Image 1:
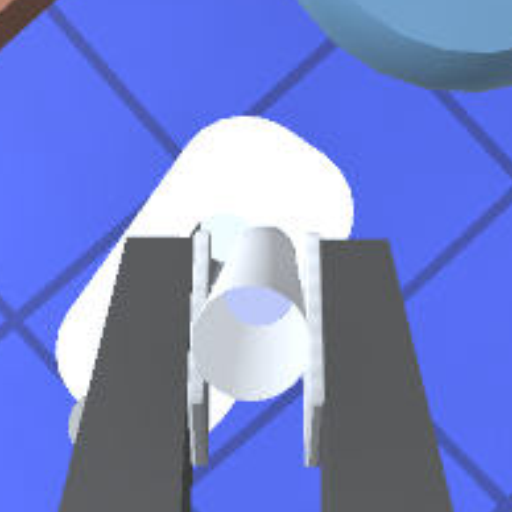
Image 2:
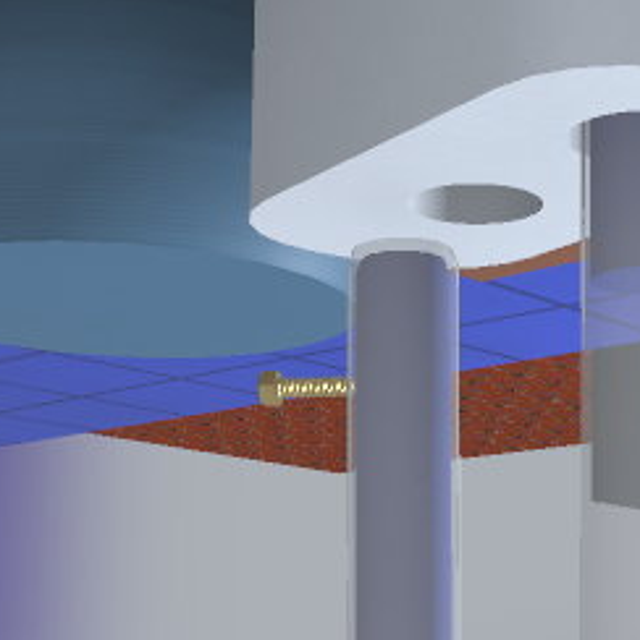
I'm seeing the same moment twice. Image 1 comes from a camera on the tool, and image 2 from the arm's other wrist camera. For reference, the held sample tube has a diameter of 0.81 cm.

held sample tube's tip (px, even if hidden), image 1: [264, 255]
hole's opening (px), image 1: [224, 249]
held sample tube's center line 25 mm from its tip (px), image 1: [262, 270]
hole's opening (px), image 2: [475, 204]
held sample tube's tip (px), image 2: [403, 251]
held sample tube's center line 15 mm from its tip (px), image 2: [403, 452]
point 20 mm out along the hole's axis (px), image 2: [473, 471]
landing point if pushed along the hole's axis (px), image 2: [403, 201]
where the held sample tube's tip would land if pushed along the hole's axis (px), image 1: [264, 253]

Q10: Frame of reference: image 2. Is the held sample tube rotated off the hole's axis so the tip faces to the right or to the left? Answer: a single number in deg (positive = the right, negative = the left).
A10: -1

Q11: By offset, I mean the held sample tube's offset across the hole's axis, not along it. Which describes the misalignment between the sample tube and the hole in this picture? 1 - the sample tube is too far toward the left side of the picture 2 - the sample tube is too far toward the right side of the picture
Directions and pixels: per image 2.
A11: 1
